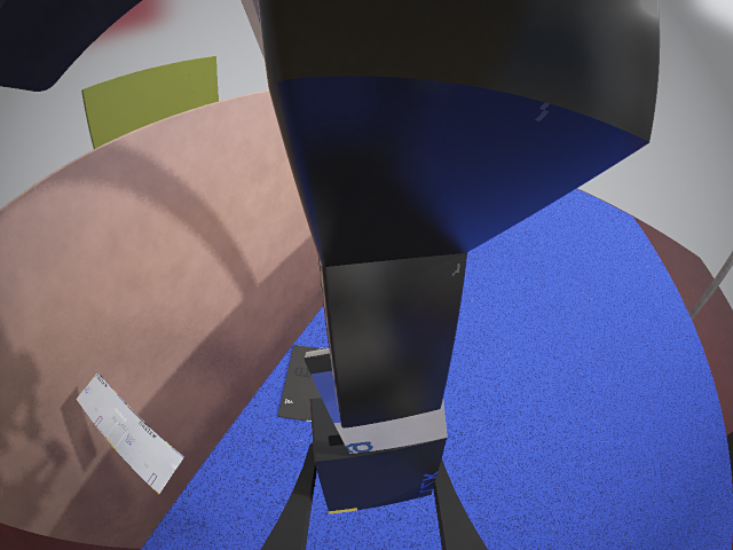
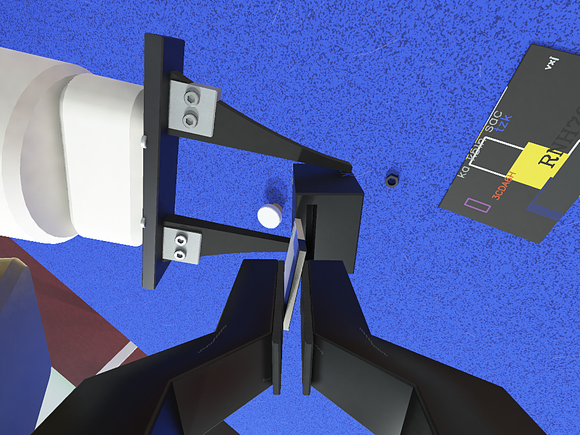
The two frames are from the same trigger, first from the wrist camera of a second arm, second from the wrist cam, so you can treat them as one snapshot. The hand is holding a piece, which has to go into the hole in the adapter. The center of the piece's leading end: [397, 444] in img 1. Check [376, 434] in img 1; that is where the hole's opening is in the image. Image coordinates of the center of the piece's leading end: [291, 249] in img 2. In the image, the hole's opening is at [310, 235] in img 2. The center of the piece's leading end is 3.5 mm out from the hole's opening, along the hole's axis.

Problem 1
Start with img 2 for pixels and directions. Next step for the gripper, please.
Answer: Tilt the piece's tail end 12° away from the viewer, pivoting on its leading end. Twist it 11° anticlockwise, as seen from its tail end. Move the piece 7.6 mm to the right and 2.9 mm toward the viewer. Then push it straight in.
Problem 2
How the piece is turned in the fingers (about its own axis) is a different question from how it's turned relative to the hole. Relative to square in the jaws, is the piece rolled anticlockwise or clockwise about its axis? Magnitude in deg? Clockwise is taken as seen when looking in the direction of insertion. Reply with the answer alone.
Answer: 11° clockwise
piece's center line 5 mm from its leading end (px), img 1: [394, 432]
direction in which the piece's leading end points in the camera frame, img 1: [0.23, 0.90, 0.37]
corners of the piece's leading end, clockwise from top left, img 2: [294, 217], [300, 219], [287, 279], [281, 278]
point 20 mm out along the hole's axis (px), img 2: [315, 268]
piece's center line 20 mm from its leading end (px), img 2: [292, 272]
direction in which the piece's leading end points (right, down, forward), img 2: [-0.02, -0.26, 0.97]
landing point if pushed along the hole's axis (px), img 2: [290, 244]
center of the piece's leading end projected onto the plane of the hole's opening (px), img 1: [397, 452]
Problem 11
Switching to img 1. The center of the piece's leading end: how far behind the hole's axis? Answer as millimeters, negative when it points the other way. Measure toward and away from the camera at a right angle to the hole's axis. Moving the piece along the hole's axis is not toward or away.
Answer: -6.0
